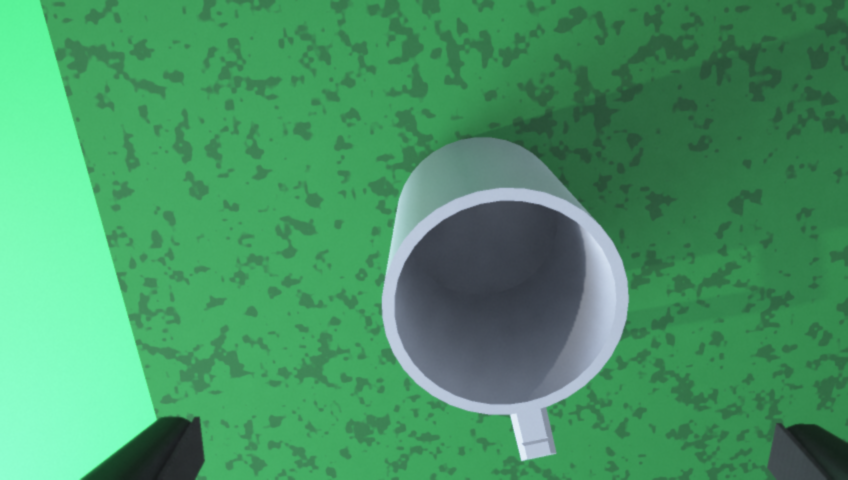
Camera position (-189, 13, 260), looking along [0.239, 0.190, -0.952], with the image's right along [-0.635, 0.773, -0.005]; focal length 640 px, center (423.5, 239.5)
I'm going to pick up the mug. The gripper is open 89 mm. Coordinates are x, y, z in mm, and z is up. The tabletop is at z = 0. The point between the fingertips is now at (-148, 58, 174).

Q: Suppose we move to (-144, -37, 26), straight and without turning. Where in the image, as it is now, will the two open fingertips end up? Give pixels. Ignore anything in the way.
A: (110, 43) and (364, 45)

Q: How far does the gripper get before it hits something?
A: All the way

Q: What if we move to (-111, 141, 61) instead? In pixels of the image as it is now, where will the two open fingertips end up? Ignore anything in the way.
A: (441, 445) and (686, 447)

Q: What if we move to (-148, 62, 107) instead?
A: (301, 289) and (647, 293)

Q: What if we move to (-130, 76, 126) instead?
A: (289, 410) and (660, 414)

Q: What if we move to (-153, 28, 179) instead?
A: (26, 318) and (670, 325)
